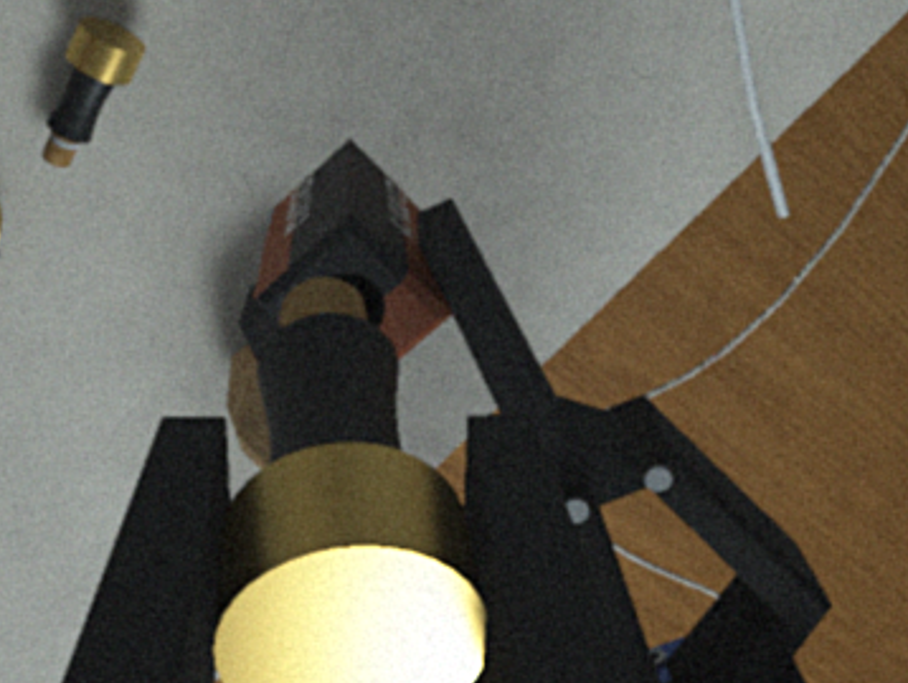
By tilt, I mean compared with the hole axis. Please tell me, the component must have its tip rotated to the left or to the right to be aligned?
To the right.
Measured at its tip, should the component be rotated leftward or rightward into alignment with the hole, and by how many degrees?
Rightward, 5°
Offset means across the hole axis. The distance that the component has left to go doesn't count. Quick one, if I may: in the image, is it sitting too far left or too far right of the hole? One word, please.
left
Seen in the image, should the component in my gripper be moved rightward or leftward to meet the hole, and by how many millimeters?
Rightward, 4 mm
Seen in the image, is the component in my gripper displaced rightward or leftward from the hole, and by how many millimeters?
Leftward, 4 mm
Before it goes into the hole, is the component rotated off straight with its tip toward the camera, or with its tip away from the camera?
It's rotated with its tip toward the camera.
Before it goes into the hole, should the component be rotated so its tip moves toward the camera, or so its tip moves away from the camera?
It should be rotated so its tip moves away from the camera.
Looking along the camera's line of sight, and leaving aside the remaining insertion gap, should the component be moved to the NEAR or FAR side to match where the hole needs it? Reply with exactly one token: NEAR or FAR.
FAR
